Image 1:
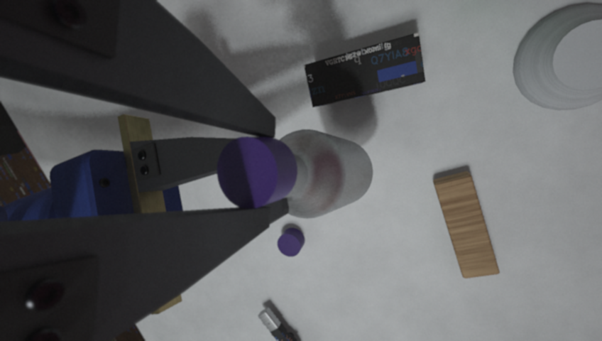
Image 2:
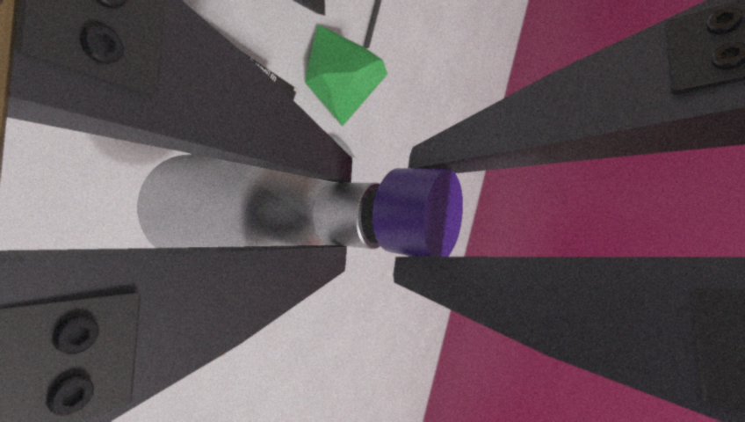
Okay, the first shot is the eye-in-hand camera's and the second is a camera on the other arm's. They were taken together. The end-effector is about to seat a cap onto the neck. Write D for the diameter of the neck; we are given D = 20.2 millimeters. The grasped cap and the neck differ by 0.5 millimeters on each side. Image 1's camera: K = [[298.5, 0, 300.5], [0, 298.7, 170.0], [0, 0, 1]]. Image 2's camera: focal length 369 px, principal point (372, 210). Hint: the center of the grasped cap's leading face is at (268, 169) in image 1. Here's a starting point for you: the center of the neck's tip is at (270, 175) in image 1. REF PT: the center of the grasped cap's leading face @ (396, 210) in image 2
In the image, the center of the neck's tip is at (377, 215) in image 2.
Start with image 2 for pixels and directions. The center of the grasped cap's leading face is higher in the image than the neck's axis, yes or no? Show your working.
Leading end at (396, 210), neck at (377, 215)
Gap along the axis ≈ 4.9 mm
Pushed straight on, it lands at (382, 209)
Its miss has a component of 6.2 px up in the image
Scale that way ≈ 3.29 px/mm
Offset = 6.2 / 3.29 = 1.9 mm
So: yes

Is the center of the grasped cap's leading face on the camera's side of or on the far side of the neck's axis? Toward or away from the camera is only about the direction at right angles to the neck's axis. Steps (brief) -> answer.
Image 2: leading end at (396, 210), neck at (377, 215)
Image 1: leading end at (268, 169), neck at (270, 175)
Let g be the gap along the axis, d the offset away from image 2's camera, and s the offset downward in image 2
s ≈ -1.9 mm
In image 2 it looks 5.8 mm out along the axis: 0.84 g + 0.54 d + 0.01 s = 5.8
In image 1 it looks 0.4 mm out along the axis: 0.51 g - 0.84 d - 0.19 s = 0.4
Solving: g = 5.0 mm, d = 3.0 mm
So: far side

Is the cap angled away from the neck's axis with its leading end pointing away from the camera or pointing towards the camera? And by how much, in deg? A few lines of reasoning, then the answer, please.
If it were straight, the cap would be seen about 60° from end-on
It's seen about 59° from end-on
Its rear end leans 60 - 59 = 1° towards the camera, so its leading end points away from the camera
So: away, 1°

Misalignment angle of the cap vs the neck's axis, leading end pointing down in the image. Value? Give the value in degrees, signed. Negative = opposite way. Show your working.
Leading end at (396, 210)
10 mm back along its center line: (426, 213)
If it were straight, that would be at (426, 211)
The difference has a component of 2.4 px down in the image
At about 3.51 px/mm, that's 2.4 / 3.51 = 0.7 mm
Its rear end leans asin(0.7 / 10) = 4° that way, so its leading end points up in the image
So: -4
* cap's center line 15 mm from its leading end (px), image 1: (247, 172)
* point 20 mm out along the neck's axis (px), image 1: (241, 177)
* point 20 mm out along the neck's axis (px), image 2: (438, 218)
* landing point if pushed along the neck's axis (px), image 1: (275, 169)

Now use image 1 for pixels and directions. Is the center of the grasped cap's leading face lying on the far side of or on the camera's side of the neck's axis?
camera's side

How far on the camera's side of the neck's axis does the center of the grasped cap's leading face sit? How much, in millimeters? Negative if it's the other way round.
2.4
